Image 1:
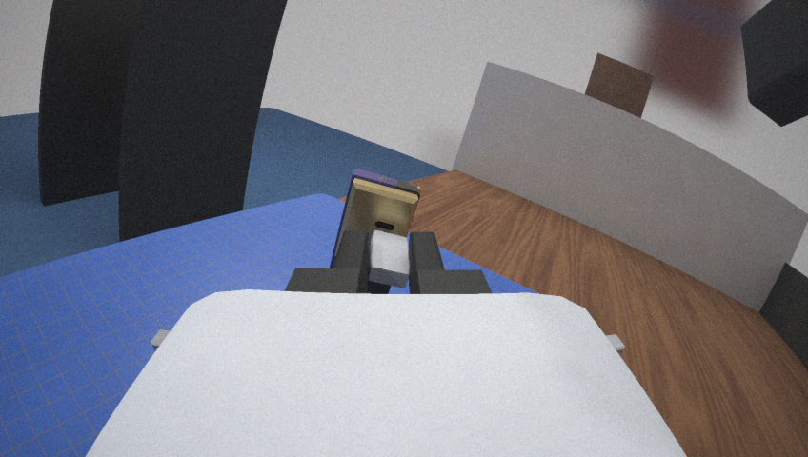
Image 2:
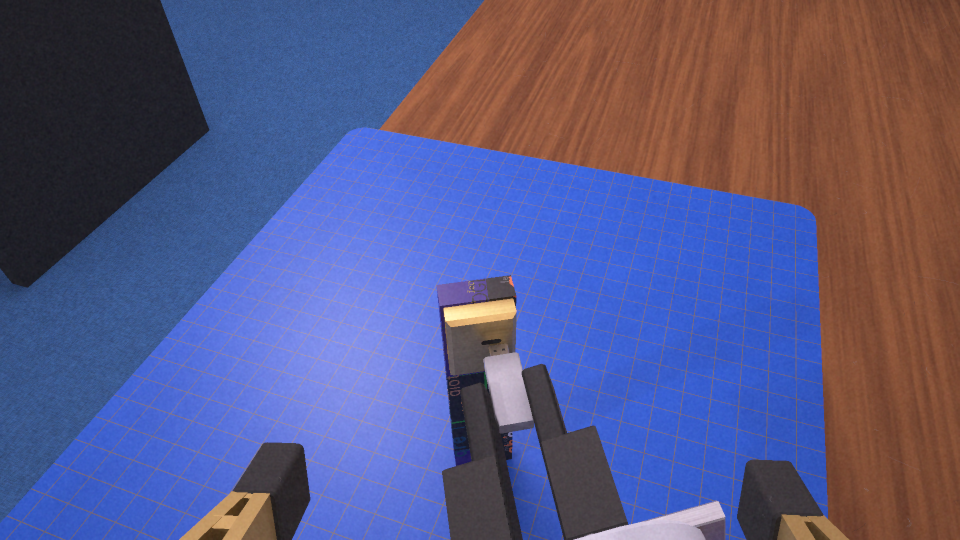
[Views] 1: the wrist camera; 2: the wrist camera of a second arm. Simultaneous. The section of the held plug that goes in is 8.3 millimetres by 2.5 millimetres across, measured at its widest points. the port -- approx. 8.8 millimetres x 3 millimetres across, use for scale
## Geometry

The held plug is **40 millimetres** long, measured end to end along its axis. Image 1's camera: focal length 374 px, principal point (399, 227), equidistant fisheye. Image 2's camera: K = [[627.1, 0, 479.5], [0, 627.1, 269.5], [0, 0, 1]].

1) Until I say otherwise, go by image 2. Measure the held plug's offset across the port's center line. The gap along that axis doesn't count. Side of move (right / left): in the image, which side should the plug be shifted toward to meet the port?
Left

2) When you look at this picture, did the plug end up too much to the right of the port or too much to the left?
right

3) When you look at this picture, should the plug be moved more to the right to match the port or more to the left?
left

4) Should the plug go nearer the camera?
Yes

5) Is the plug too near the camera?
No

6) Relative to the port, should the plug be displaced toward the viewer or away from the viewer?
Toward the viewer

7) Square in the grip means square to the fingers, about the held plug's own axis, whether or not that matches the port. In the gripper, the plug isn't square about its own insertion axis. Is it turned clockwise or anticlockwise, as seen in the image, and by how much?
clockwise, 14°

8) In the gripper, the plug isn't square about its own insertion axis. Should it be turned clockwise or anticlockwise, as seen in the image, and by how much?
anticlockwise, 14°

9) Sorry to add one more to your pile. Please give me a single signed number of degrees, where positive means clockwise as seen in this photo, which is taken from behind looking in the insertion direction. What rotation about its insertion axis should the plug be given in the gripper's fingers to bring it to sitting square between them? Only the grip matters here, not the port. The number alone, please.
-14
